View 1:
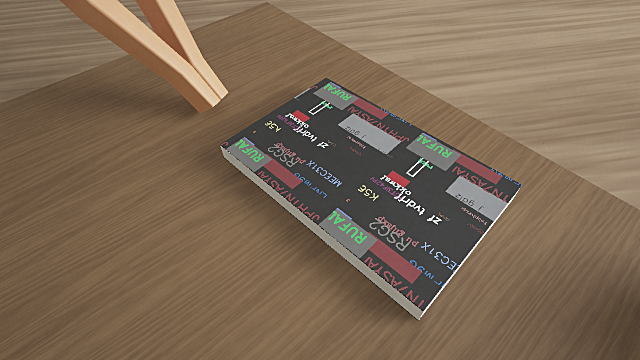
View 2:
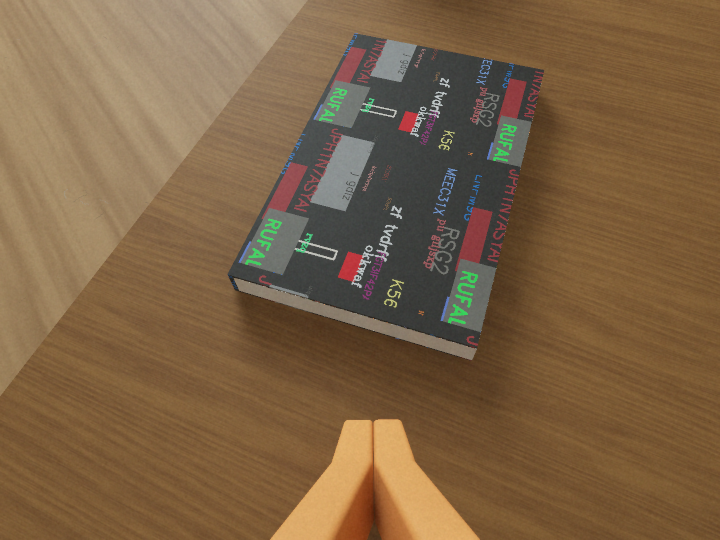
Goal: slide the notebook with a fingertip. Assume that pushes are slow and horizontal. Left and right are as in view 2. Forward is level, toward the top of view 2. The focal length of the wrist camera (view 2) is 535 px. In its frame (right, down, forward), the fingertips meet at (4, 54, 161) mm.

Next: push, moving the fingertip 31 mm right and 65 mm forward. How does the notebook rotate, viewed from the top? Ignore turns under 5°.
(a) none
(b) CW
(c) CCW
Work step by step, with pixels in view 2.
The push goes from (373, 448) to (455, 262).
In view 2, it goes mostly up.
The center of mass is at (403, 170).
The push's line passes right of the center of mass.
Pushing up, right of the center of mass, turns it counterclockwise.
Answer: c

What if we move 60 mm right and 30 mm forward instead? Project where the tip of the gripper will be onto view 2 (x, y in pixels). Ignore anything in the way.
(555, 353)

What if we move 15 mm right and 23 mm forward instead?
(417, 374)
